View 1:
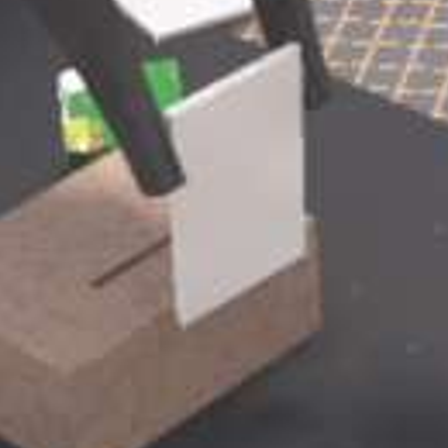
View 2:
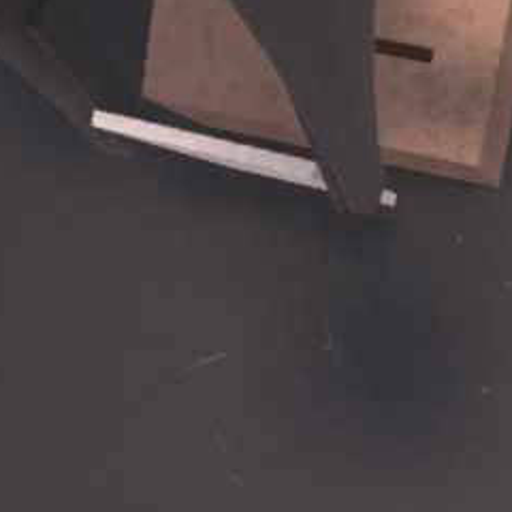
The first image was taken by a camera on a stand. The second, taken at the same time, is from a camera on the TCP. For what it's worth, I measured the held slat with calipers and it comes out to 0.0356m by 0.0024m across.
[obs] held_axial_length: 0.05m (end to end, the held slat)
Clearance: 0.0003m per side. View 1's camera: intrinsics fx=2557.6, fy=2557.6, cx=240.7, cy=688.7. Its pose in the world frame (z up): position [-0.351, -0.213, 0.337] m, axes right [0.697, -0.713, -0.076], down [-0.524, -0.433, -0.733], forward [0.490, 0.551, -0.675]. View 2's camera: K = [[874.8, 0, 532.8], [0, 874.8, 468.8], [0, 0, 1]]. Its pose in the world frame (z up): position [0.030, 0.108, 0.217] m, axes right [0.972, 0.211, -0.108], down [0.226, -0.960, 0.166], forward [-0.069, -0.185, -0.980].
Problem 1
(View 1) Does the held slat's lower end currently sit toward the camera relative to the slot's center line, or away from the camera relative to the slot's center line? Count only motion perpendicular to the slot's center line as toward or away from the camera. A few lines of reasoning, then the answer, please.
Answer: View 1: leading end at [242, 287], slot at [152, 249]
View 2: leading end at [313, 180], slot at [348, 39]
Let g be the gap along the axis, d the offset away from view 1's camera, and s the offset to the right in view 1
s ≈ 18.4 mm
In view 1 it looks -10.0 mm out along the axis: 0.84 g + 0.54 d - 0.01 s = -10.0
In view 2 it looks -25.5 mm across the axis (right is positive): 0.99 d - 0.17 s = -25.5
Solving: g = 2.8 mm, d = -22.6 mm
So: toward
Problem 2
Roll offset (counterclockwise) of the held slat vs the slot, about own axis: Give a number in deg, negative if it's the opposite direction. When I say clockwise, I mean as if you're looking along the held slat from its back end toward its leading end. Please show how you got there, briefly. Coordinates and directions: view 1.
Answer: Across its leading end, its midline runs from [181, 323] to [301, 252]
Matched to the slot, that would run from [182, 324] to [299, 251]
So it's rolled about 1° clockwise
So: -1
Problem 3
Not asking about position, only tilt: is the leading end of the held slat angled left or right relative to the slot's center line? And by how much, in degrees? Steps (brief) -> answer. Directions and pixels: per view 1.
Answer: Leading end at [242, 287]
30 mm back along its center line: [236, 165]
If it were straight, that would be at [230, 164]
The difference has a component of 5.7 px right
At about 4.9 px/mm, that's 5.7 / 4.9 = 1.2 mm
Its back end leans asin(1.2 / 30) = 2° that way, so its leading end points left
So: left, 2 deg
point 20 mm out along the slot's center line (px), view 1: [143, 170]
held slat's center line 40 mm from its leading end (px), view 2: [230, 152]
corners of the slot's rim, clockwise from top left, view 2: [266, 15], [434, 49], [431, 64], [264, 30]
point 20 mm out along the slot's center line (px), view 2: [314, 5]
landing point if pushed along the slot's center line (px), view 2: [318, 182]
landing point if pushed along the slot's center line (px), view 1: [243, 299]
